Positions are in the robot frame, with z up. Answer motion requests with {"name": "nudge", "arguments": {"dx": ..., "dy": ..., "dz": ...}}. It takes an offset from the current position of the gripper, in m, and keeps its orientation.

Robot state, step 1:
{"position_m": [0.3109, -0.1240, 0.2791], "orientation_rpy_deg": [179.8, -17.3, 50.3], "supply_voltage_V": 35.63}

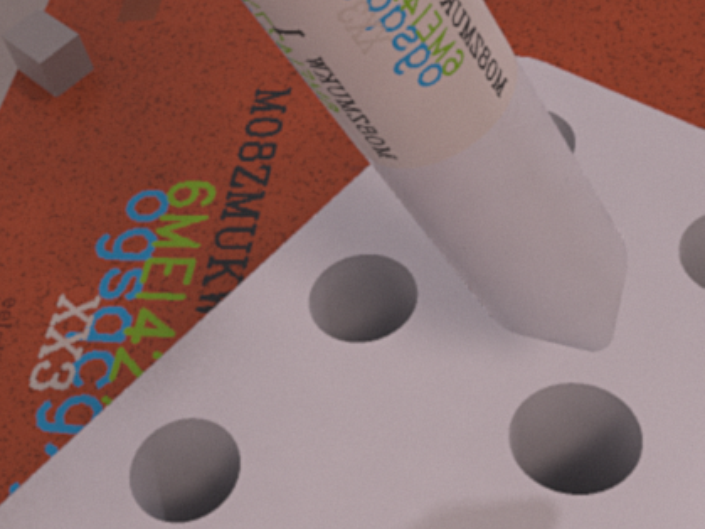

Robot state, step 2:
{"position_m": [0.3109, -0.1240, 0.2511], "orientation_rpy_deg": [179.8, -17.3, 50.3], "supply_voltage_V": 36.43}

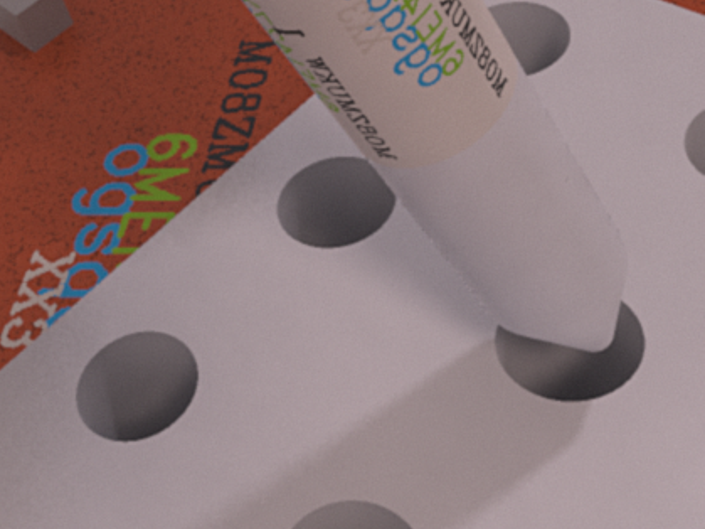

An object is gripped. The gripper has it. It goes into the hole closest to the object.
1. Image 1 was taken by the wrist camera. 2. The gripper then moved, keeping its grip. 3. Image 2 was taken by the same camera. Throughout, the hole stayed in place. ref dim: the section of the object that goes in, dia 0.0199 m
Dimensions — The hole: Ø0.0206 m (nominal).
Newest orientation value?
[179.8, -17.3, 50.3]

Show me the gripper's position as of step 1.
[0.3109, -0.1240, 0.2791]

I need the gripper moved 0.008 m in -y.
{"name": "nudge", "arguments": {"dx": 0.0000, "dy": -0.0080, "dz": 0.0000}}
